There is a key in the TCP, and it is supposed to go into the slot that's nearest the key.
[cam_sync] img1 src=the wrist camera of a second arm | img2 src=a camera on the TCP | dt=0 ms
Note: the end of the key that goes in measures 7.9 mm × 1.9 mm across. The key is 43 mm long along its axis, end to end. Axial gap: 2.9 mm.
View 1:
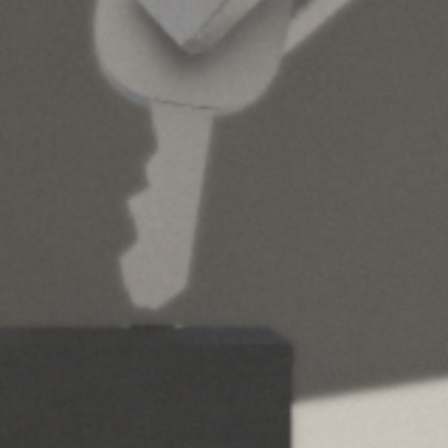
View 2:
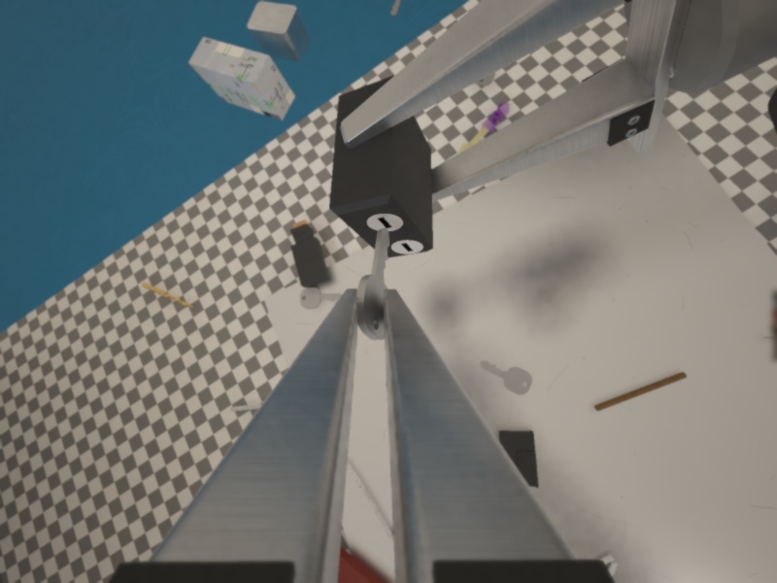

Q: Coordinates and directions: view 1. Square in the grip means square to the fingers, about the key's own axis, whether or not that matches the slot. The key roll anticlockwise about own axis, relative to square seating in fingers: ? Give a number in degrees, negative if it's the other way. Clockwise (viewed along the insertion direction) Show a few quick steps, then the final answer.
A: Across its tip, its midline runs from [134, 306] to [156, 310]
Square in the fingers, that would run from [135, 307] to [155, 308]
So it's rolled about 26° anticlockwise
Answer: 26
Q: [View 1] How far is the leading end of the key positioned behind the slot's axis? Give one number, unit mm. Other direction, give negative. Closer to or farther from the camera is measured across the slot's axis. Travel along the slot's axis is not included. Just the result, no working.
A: 0.0
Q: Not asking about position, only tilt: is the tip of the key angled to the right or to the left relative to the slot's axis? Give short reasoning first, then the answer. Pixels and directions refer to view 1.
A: Tip at [145, 308]
20 mm back along its center line: [174, 128]
If it were straight, that would be at [145, 124]
The difference has a component of 28.4 px to the right
At about 9.18 px/mm, that's 28.4 / 9.18 = 3.1 mm
Its rear end leans asin(3.1 / 20) = 9° that way, so its tip points to the left
Answer: Left
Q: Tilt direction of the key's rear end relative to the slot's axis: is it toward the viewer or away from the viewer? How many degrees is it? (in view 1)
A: 2° away
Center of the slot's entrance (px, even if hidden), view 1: [147, 334]
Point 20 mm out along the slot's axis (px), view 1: [148, 151]
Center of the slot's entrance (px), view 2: [384, 222]
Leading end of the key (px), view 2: [385, 229]
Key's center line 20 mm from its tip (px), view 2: [378, 275]
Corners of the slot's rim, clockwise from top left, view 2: [377, 218], [383, 216], [392, 227], [386, 228]
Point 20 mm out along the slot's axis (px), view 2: [383, 270]
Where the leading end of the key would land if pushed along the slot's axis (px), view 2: [385, 223]
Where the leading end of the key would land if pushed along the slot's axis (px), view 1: [145, 334]
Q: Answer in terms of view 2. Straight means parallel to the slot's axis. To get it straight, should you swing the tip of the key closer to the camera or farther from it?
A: closer
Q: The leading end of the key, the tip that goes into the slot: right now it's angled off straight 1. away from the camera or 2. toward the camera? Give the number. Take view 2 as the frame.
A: 1
